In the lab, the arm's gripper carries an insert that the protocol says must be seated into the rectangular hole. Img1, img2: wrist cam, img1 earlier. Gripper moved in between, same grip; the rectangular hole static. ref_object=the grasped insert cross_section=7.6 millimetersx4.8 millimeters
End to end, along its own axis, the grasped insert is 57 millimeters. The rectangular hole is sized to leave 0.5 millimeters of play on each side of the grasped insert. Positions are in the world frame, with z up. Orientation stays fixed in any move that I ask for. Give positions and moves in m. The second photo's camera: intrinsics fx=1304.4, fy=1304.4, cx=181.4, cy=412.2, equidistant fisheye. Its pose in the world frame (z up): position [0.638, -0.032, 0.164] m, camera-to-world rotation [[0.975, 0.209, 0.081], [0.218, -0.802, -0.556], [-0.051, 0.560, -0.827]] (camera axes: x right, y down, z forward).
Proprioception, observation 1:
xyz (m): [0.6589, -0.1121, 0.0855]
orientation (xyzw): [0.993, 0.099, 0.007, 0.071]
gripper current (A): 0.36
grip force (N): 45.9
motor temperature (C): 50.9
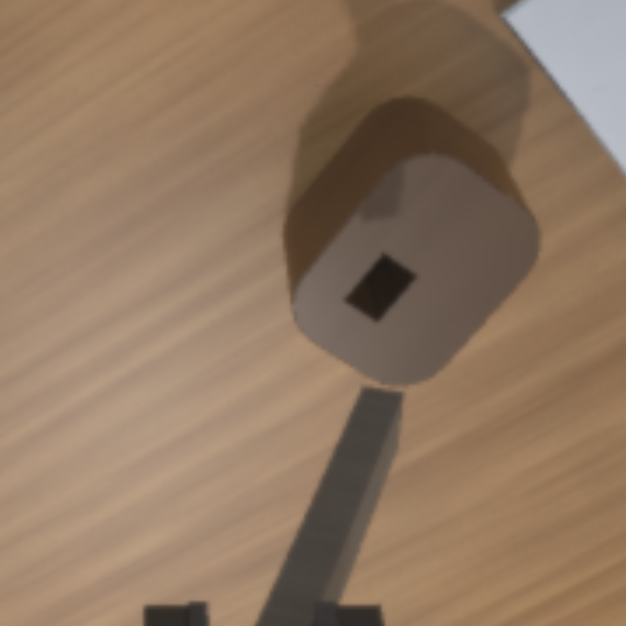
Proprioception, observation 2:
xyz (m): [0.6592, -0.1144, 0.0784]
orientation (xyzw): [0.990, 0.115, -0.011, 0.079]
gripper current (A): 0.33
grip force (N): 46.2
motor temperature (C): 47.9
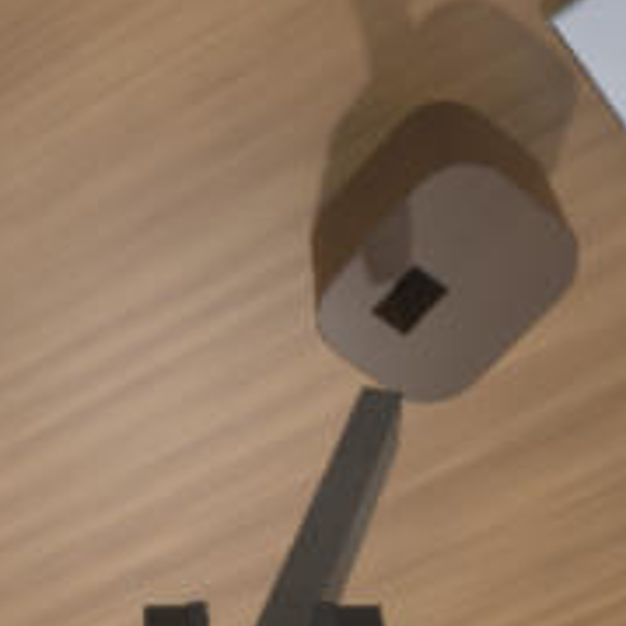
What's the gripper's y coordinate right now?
-0.1144 m
